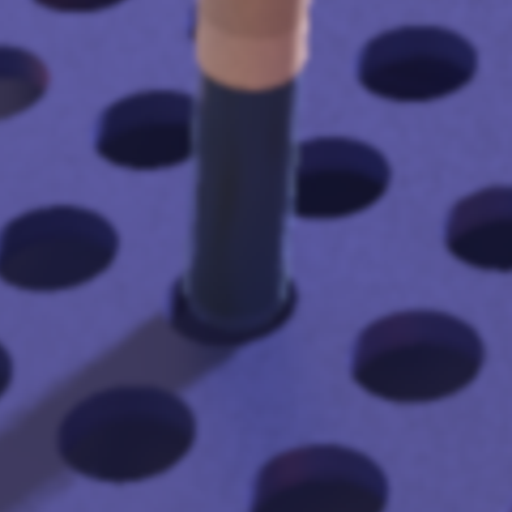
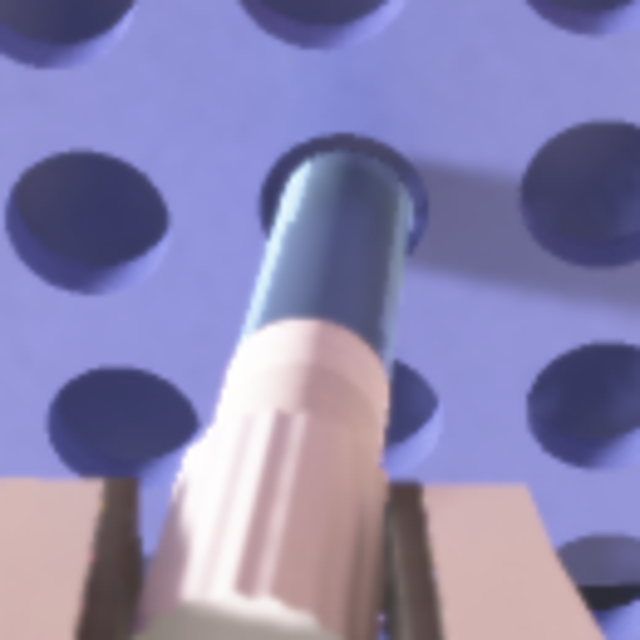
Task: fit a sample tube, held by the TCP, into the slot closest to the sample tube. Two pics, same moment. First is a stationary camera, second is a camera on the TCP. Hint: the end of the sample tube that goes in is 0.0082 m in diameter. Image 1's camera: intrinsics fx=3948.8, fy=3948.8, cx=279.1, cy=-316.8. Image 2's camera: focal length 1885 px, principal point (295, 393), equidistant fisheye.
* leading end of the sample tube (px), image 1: (234, 299)
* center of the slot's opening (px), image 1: (230, 300)
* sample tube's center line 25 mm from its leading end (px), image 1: (250, 54)
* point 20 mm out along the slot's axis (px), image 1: (207, 104)
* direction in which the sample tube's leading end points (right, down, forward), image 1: [-0.05, 0.83, 0.55]
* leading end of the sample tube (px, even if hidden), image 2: (347, 205)
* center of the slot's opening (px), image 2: (343, 209)
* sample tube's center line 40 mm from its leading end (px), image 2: (275, 550)
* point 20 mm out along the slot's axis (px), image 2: (333, 390)
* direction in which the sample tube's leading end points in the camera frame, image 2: [0.11, -0.47, 0.87]
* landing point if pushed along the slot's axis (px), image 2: (348, 200)
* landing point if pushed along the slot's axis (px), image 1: (235, 305)
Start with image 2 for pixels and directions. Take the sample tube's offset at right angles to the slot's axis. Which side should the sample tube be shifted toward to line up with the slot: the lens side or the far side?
the far side
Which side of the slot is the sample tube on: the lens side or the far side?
the lens side
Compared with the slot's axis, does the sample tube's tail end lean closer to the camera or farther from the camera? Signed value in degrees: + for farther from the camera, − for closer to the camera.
-7
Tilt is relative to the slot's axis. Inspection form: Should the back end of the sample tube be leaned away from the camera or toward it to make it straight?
The back end should be leaned 7° away from the camera.
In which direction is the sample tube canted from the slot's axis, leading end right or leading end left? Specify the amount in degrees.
right, 4°
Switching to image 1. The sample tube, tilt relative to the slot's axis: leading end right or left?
left
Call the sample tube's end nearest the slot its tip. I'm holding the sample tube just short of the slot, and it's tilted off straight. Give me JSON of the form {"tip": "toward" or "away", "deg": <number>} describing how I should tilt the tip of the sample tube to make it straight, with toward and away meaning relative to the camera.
{"tip": "toward", "deg": 2}
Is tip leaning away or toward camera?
away
